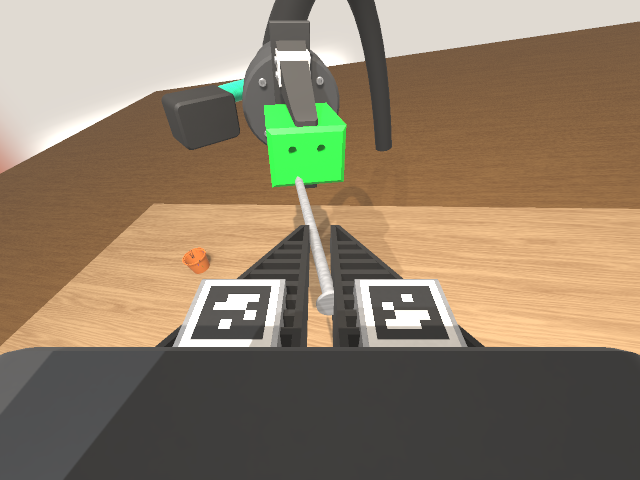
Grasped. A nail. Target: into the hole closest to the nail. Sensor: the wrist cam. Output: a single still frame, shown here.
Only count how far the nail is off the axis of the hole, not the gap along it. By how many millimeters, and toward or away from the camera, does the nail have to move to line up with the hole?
4.3 mm toward the camera.
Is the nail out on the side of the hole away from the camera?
Yes
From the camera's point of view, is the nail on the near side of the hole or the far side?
The far side.
